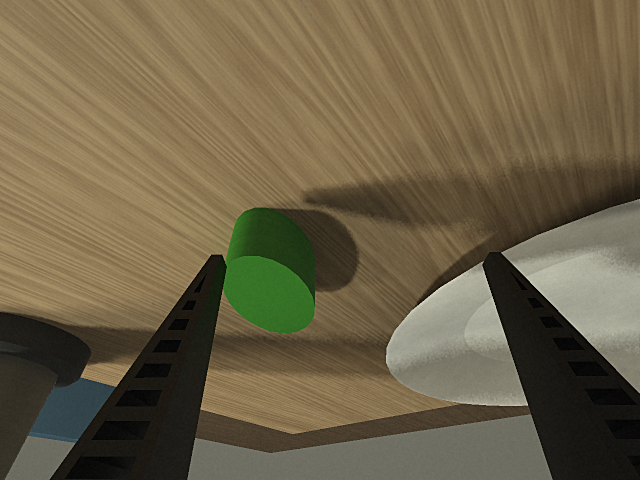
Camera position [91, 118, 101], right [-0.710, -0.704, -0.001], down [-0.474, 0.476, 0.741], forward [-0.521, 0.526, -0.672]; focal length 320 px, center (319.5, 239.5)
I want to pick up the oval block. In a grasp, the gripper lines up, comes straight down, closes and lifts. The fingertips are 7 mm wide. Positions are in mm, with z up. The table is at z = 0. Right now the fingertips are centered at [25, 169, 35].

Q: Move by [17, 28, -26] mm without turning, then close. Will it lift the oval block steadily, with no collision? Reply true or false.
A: false
